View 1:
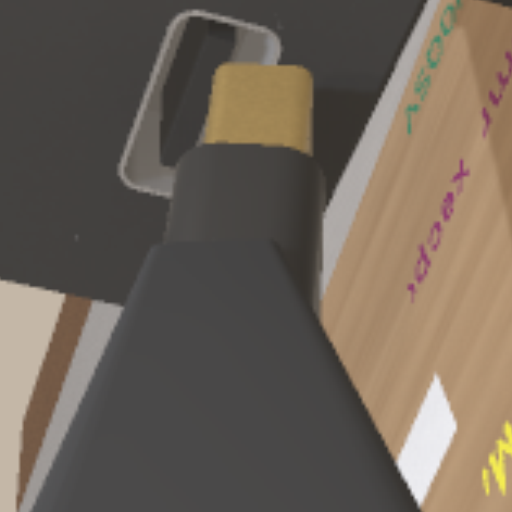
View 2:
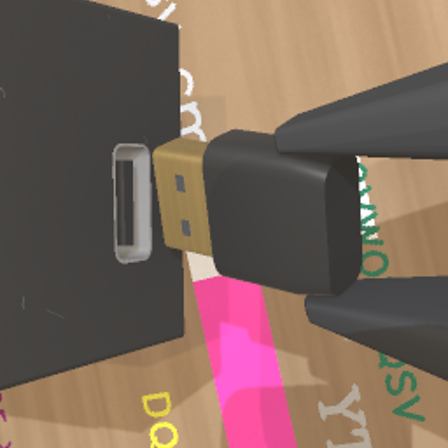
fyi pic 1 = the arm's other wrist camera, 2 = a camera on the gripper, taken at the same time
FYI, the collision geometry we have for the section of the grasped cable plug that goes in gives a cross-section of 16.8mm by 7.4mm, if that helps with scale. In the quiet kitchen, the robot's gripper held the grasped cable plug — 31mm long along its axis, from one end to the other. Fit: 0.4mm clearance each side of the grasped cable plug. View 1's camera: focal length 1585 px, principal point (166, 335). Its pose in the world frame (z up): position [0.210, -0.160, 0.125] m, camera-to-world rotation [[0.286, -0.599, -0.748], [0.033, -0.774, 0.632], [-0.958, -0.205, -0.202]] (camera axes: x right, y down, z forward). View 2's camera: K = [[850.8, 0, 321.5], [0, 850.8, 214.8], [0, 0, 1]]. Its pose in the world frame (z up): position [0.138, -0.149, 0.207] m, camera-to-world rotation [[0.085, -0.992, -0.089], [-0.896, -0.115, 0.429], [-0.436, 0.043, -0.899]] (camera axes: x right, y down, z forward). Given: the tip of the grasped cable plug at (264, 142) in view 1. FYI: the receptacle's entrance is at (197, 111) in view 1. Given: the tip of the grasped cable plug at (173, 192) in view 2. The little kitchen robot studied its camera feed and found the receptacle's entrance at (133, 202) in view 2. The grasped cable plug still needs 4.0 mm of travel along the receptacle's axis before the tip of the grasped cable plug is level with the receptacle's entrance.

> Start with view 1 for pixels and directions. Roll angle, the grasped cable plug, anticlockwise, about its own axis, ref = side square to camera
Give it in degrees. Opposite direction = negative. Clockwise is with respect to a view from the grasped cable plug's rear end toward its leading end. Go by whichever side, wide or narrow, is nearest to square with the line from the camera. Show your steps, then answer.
Across its leading end, its midline runs from (217, 140) to (311, 144)
Square to the camera, that would run from (217, 137) to (311, 148)
So it's rolled about 5° anticlockwise
So: 5

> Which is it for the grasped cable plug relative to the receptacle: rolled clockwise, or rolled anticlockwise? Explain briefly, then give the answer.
Across its leading end, its midline runs from (217, 140) to (311, 144)
Matched to the receptacle, that would run from (219, 129) to (308, 156)
So it's rolled about 20° anticlockwise
So: Anticlockwise

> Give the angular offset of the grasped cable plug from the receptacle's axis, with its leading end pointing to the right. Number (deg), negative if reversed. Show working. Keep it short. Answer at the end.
Leading end at (264, 142)
10 mm back along its center line: (253, 237)
If it were straight, that would be at (269, 226)
The difference has a component of 17.2 px to the left
At about 13.42 px/mm, that's 17.2 / 13.42 = 1.3 mm
Its rear end leans asin(1.3 / 10) = 7° that way, so its leading end points to the right
So: 7

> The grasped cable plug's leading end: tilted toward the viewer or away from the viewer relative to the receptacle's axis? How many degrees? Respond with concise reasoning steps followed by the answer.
If it were straight, the grasped cable plug would be seen about 38° from end-on
It's seen about 45° from end-on
Its rear end leans 45 - 38 = 7° away from the viewer, so its leading end points toward the viewer
So: 7° toward
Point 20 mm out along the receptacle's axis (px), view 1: (200, 281)
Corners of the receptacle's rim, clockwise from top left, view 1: (180, 10), (281, 36), (212, 202), (119, 181)
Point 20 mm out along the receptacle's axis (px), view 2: (243, 203)
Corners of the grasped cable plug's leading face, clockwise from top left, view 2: (150, 149), (181, 135), (194, 231), (164, 249)
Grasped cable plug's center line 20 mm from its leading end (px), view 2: (277, 212)
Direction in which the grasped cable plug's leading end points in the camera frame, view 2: [-0.85, -0.16, 0.50]
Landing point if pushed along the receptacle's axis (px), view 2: (152, 192)
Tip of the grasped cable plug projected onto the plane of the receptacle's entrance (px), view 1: (262, 111)

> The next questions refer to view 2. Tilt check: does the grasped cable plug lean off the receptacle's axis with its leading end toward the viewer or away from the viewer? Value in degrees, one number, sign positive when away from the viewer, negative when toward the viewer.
4
